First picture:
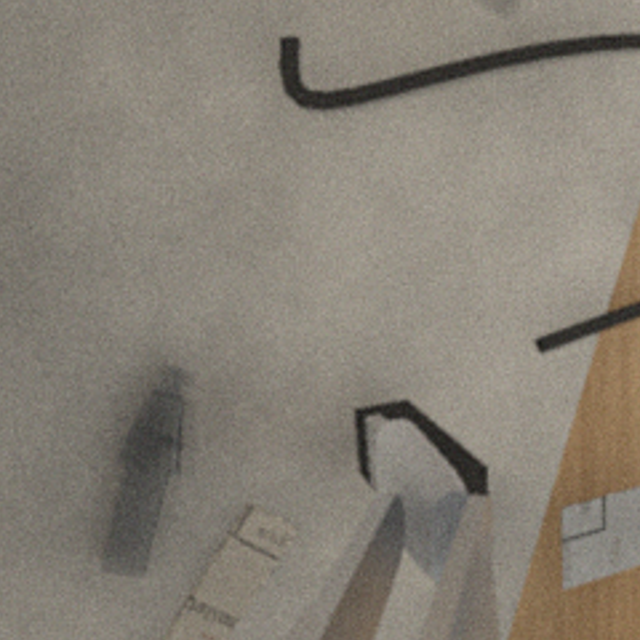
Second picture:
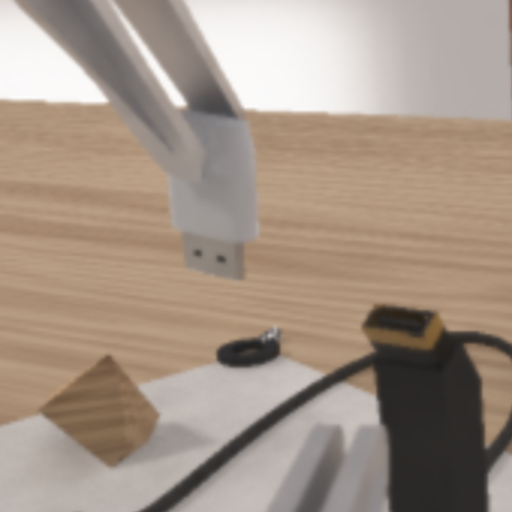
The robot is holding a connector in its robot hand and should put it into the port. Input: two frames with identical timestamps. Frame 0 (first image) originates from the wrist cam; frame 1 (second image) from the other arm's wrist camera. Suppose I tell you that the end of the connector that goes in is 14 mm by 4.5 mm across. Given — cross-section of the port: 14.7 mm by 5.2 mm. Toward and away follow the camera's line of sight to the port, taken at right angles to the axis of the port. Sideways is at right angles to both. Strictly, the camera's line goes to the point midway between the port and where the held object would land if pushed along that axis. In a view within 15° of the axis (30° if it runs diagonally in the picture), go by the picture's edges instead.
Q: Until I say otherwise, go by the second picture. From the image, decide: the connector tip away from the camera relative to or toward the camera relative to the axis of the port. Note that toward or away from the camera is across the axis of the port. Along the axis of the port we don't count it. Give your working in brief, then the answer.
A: The second picture: leading end at [218, 272], port at [398, 319]
The first picture: leading end at [379, 448], port at [452, 556]
Let g be the gap along the axis, d the offset away from the second picture's camera, and s the offset to the right in the second picture
s ≈ -26.9 mm
In the second picture it looks 27.7 mm out along the axis: 0.74 g + 0.67 d + 0.05 s = 27.7
In the first picture it looks -14.6 mm out along the axis: 0.51 g - 0.81 d + 0.27 s = -14.6
Solving: g = 19.8 mm, d = 21.5 mm
Final answer: Away
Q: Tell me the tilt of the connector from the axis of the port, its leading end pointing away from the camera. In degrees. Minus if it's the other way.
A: -15
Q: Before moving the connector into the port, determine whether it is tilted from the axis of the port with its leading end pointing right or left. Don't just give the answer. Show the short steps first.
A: Leading end at [218, 272]
30 mm back along its center line: [208, 131]
If it were straight, that would be at [138, 167]
The difference has a component of 76.6 px right
At about 5.08 px/mm, that's 76.6 / 5.08 = 15.1 mm
Its tail end leans asin(15.1 / 30) = 30° that way, so its leading end points left
Final answer: Left
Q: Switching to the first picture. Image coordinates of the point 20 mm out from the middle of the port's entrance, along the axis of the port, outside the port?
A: [437, 605]
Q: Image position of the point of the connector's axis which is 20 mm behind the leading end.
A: [421, 501]
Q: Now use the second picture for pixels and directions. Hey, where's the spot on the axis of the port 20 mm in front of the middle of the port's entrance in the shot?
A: [361, 256]
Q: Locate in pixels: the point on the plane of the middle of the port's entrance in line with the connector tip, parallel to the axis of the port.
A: [262, 331]
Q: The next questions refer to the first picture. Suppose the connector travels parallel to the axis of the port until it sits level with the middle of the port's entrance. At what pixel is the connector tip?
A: [401, 409]
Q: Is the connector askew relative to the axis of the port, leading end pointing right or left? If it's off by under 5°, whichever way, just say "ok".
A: Left
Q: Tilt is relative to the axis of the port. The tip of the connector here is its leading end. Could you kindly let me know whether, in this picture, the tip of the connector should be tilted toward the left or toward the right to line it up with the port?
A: The tip should be tilted toward the right.
